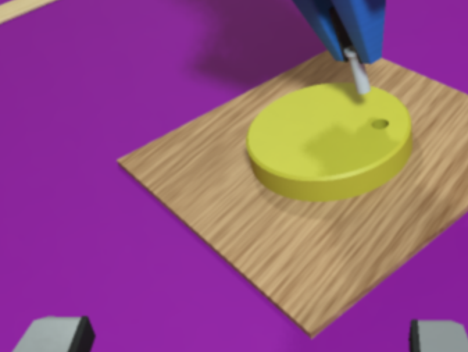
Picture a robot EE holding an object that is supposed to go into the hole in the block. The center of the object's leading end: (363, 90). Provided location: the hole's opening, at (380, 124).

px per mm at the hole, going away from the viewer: 1.2
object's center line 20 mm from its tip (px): (355, 55)
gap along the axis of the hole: 11.7 mm
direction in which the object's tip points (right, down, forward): [0.21, 0.87, 0.45]
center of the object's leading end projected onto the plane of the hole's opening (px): (366, 109)
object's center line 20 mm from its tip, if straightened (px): (359, 56)

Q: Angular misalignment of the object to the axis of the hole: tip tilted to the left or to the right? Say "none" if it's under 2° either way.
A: right

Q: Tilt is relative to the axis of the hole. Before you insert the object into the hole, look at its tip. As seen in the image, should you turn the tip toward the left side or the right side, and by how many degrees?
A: The left side, 6 degrees
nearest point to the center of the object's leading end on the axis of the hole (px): (378, 104)

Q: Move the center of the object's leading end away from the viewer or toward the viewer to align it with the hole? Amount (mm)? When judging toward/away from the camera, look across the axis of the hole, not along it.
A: toward, 14.0 mm

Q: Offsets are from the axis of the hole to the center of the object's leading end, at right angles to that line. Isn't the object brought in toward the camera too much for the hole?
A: No

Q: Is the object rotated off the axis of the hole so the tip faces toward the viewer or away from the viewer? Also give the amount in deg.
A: toward, 5°

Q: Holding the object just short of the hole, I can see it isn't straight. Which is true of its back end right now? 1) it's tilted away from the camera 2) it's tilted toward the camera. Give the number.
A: 1

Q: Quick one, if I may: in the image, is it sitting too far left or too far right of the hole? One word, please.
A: left

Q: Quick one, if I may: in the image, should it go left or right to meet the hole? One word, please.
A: right
